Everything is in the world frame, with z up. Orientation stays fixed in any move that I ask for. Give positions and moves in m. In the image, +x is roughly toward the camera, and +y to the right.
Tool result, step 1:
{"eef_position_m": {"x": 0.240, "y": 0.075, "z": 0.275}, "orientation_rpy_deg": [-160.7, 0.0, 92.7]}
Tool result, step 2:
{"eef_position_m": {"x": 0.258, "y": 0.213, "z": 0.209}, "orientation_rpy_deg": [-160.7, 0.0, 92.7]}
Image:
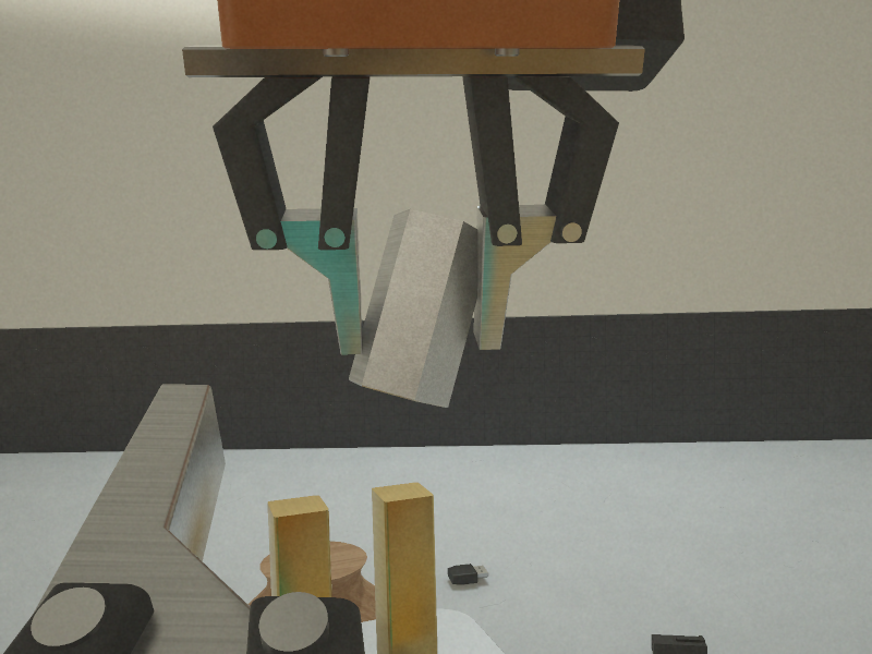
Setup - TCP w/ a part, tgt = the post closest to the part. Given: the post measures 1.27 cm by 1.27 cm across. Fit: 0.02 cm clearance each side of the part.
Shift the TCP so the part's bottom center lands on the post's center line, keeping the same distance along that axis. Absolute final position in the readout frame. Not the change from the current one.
{"x": 0.260, "y": 0.213, "z": 0.209}
